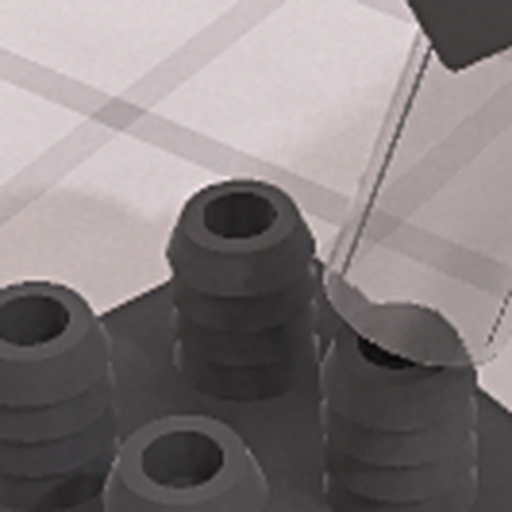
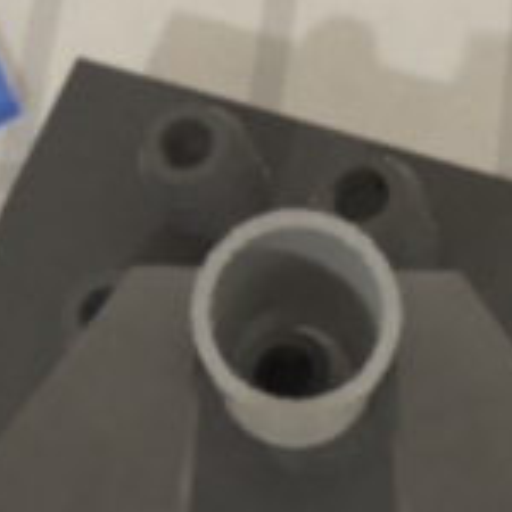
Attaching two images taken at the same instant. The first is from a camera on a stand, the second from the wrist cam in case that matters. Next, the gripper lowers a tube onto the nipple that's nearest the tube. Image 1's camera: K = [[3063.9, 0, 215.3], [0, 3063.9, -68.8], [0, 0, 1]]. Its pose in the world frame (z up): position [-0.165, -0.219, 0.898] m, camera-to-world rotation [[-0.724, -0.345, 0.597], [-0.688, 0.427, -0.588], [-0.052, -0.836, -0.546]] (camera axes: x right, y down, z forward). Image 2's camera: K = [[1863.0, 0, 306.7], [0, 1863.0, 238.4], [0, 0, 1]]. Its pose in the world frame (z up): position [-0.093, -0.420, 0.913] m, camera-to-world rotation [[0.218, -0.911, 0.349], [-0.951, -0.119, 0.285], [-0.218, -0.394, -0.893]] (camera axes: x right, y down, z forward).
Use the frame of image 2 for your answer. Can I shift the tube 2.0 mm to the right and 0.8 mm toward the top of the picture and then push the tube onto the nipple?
Not yet. That move goes the wrong way. Swing the tube's rear end 12.6° to the left and 14.9° toward the top of the picture, pivoting on its bottom. Move the tube 2.0 mm to the left and 0.8 mm toward the top of the picture. Then push it straight on.
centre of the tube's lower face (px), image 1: (416, 305)
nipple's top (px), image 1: (397, 342)
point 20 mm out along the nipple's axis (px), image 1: (392, 148)
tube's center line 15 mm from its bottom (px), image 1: (475, 159)
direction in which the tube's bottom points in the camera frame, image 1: [-0.28, 0.83, 0.48]
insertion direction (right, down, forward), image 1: [0.05, 0.84, 0.55]
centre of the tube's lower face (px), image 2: (295, 369)
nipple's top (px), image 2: (283, 372)
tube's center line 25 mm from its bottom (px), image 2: (295, 346)
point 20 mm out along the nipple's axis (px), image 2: (235, 304)
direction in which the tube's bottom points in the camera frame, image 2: [-0.01, 0.15, 0.99]
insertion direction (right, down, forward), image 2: [0.22, 0.39, 0.89]
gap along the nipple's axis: 2.8 mm
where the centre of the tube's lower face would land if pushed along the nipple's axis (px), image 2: (301, 378)
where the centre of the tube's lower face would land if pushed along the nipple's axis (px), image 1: (416, 331)
